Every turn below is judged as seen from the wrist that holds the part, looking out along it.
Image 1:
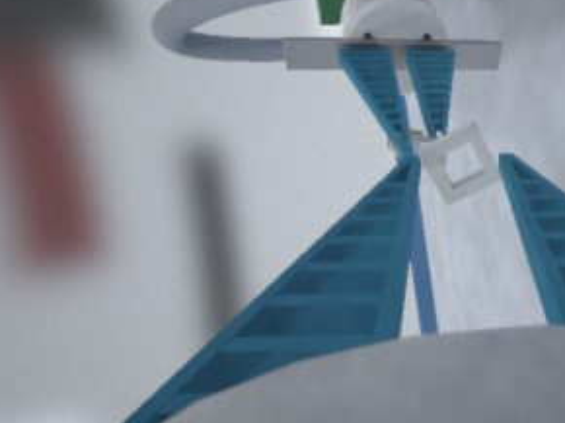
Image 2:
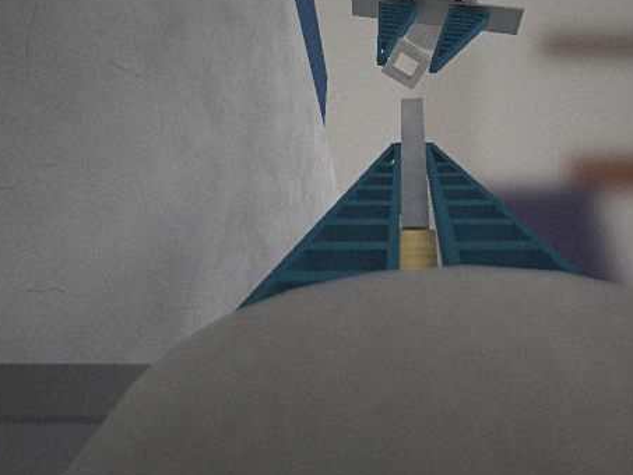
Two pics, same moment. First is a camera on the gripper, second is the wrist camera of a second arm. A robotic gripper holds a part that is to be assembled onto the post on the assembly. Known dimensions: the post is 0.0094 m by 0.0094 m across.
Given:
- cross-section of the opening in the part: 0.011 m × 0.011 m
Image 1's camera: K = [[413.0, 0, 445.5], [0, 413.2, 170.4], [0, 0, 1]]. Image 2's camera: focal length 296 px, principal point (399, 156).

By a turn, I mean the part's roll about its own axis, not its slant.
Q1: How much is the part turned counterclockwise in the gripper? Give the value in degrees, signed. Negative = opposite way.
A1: 26
